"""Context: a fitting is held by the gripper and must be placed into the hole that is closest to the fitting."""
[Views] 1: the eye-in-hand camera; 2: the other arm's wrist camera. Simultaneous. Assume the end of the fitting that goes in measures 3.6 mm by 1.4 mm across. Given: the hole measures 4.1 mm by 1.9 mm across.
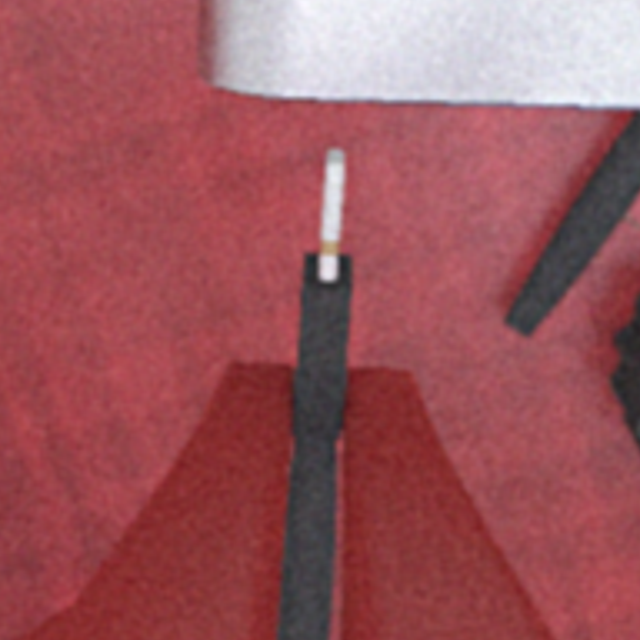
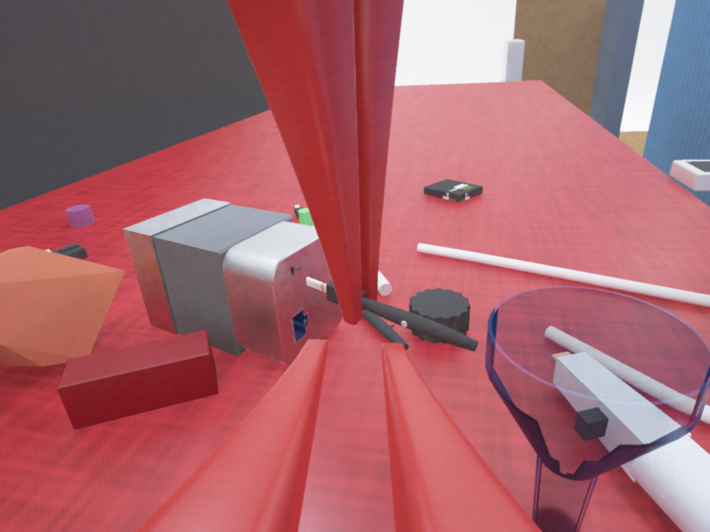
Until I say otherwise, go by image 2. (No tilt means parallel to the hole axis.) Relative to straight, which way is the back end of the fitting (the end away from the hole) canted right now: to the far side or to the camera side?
Far side
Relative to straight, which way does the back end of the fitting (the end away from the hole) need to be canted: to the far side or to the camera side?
Camera side
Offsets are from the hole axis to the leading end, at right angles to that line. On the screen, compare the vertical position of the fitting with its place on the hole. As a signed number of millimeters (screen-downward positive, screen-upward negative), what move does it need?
-2.2 mm
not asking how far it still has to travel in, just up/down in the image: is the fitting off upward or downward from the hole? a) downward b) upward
a
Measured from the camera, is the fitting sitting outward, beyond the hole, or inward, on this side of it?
Outward
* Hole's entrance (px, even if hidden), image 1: [340, 83]
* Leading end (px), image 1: [335, 157]
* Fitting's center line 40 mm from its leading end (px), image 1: [307, 564]
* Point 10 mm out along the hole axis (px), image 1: [335, 203]
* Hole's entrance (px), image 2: [292, 271]
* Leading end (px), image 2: [307, 281]
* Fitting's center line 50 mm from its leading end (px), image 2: [427, 327]
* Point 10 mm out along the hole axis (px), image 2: [313, 276]
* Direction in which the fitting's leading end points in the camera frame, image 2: [-0.84, -0.29, 0.45]
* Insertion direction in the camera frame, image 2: [-0.85, -0.19, 0.49]
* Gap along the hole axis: 6.8 mm
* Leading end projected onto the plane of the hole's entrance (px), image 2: [293, 277]
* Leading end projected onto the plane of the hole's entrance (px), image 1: [339, 77]
